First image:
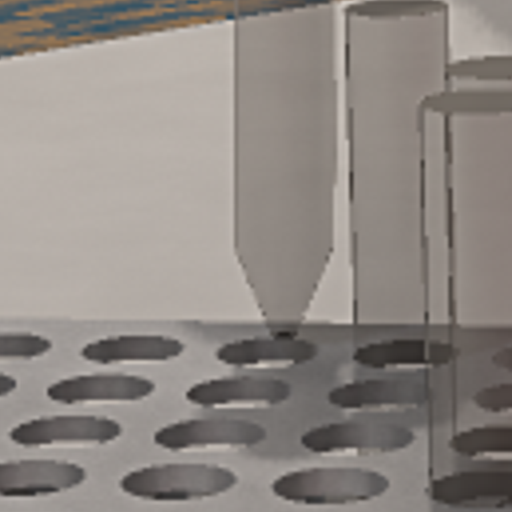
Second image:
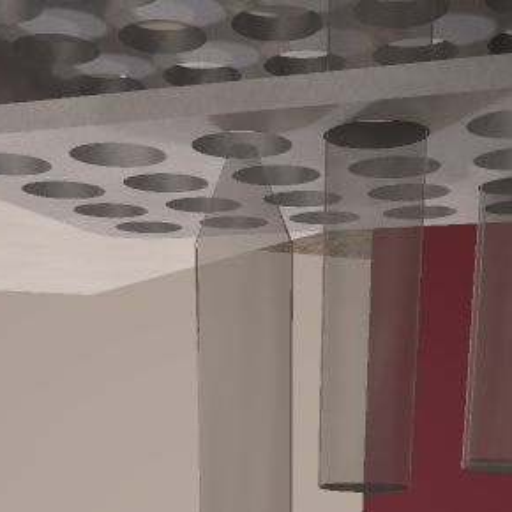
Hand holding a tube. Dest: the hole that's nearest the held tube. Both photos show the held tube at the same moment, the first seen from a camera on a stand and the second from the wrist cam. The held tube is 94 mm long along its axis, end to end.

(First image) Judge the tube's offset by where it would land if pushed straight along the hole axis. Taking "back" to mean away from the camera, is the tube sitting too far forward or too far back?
too far back
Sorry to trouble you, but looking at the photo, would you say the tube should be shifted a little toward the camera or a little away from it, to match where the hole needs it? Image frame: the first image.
toward
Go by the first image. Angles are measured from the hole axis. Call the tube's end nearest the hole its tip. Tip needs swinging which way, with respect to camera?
Away from the camera.
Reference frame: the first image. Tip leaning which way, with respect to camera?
Toward the camera.
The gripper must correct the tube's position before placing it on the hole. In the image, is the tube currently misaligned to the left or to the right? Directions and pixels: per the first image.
To the right
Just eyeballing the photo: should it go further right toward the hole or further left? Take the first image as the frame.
It should go further left.
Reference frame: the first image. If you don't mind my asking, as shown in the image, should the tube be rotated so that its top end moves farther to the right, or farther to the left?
Its top end should move 2° farther to the left.
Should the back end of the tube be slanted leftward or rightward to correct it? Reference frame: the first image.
It should be slanted leftward.
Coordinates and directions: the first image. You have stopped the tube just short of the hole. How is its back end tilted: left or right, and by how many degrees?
Right, 2°
